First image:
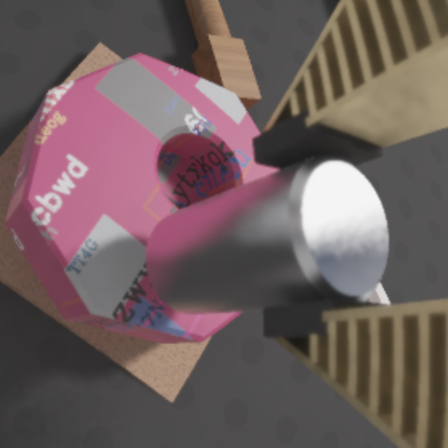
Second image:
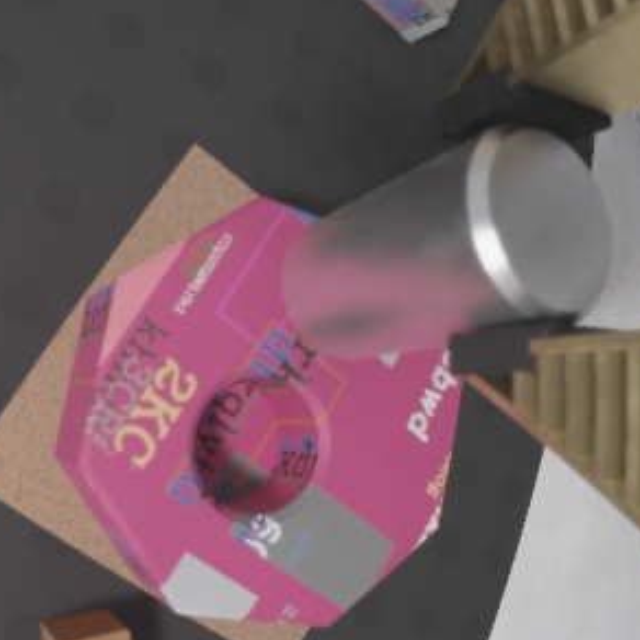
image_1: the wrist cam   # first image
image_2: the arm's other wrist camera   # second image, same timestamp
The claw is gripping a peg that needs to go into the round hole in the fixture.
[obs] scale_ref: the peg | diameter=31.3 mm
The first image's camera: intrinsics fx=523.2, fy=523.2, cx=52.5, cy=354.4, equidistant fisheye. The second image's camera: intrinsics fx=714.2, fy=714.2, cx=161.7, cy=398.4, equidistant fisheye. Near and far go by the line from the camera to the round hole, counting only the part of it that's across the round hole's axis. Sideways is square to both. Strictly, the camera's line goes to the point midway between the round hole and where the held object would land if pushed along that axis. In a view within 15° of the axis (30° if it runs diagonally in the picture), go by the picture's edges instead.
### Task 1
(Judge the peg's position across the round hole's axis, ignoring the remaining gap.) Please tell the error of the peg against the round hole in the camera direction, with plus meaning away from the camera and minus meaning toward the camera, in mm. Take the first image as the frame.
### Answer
-28 mm

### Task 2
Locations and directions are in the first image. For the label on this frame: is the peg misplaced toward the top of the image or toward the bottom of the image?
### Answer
Bottom

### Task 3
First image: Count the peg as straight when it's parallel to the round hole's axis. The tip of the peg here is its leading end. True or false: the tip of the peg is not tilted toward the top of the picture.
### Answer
False
